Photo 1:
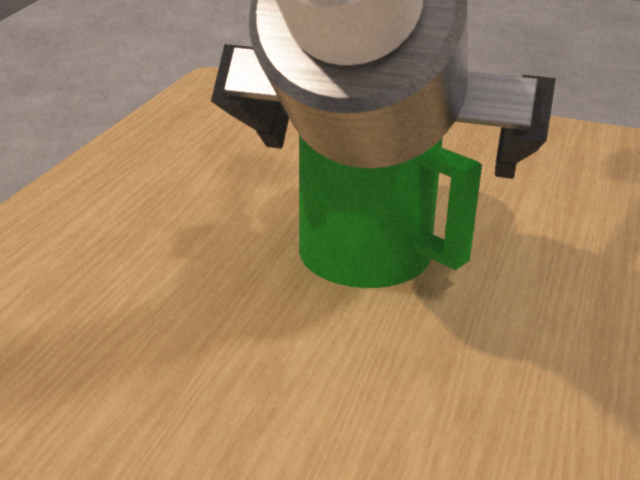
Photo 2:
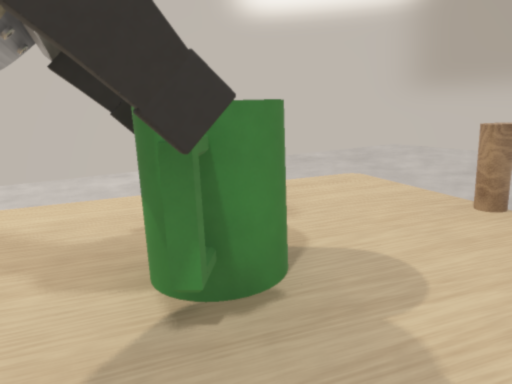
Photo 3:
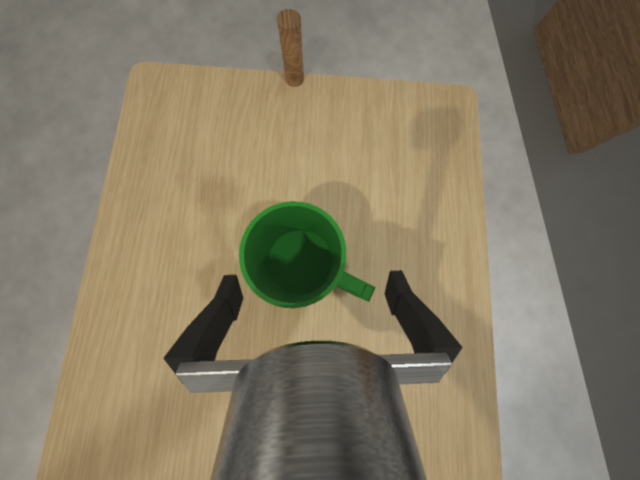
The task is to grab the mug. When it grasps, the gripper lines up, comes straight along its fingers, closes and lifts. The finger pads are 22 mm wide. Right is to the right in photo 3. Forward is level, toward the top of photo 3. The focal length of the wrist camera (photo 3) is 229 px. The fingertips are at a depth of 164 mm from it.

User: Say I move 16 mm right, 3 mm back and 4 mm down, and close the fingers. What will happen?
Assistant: A finger hits the mug on the way in.

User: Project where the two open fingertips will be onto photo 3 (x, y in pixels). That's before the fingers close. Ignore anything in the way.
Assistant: [264, 290] and [406, 286]
